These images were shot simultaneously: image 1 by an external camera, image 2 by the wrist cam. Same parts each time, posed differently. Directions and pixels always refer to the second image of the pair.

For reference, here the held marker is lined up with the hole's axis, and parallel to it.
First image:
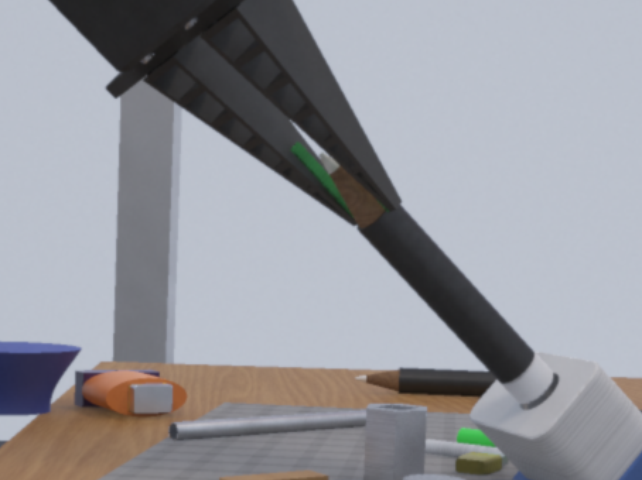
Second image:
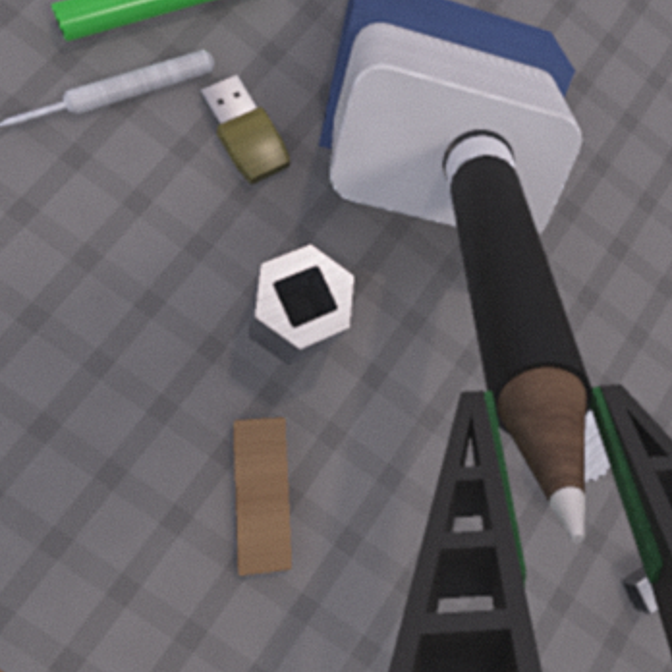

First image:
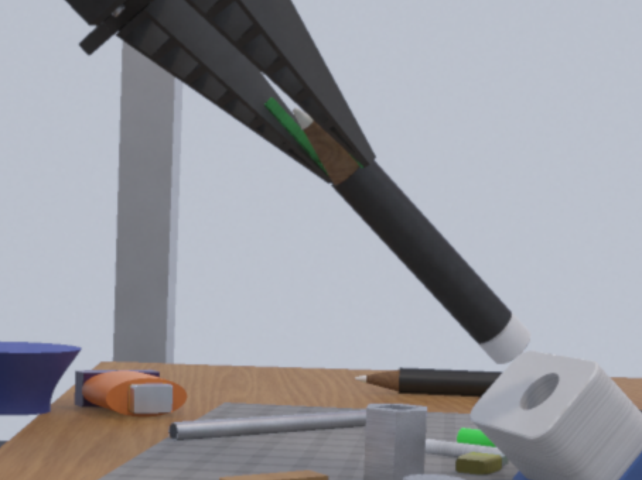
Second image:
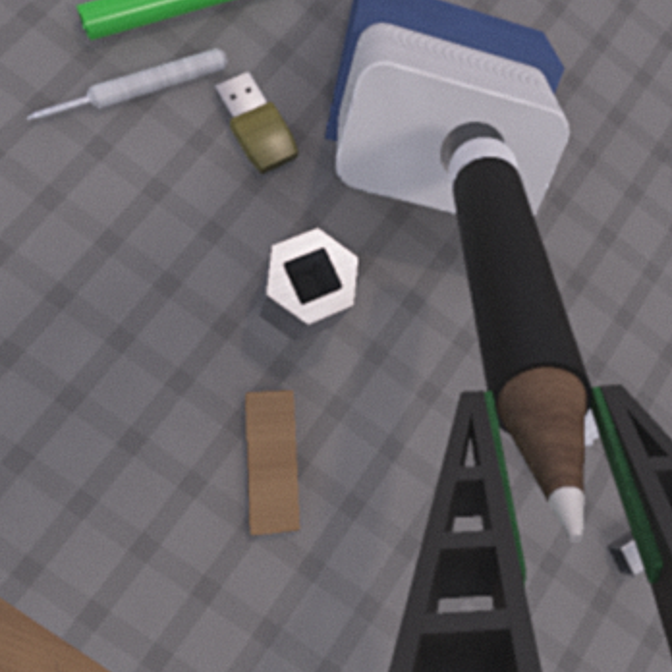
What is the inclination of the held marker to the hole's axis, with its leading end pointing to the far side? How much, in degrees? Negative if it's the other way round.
0
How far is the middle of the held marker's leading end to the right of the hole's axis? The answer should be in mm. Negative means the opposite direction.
1

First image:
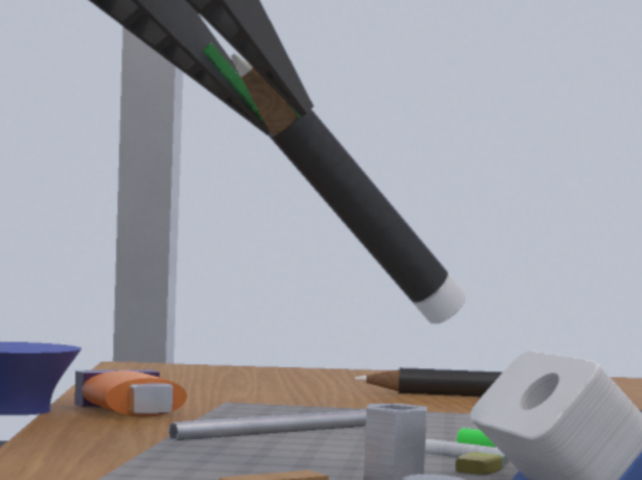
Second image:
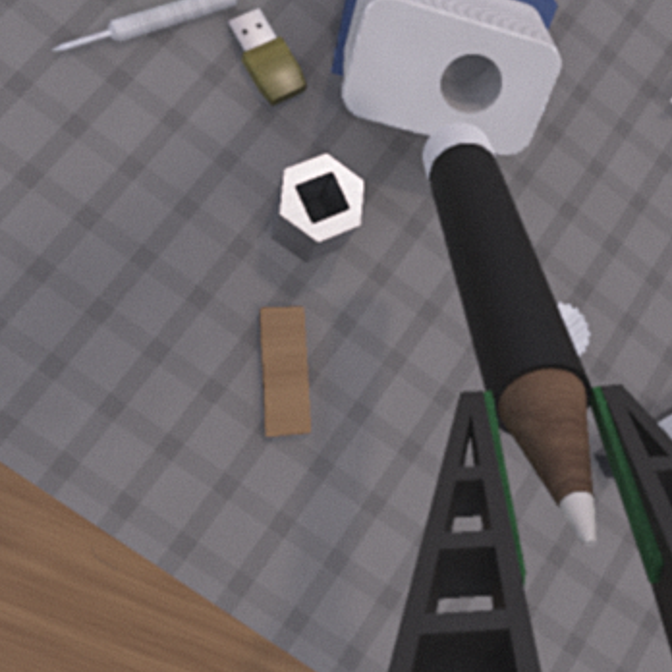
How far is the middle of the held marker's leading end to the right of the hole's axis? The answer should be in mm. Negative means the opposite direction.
-8
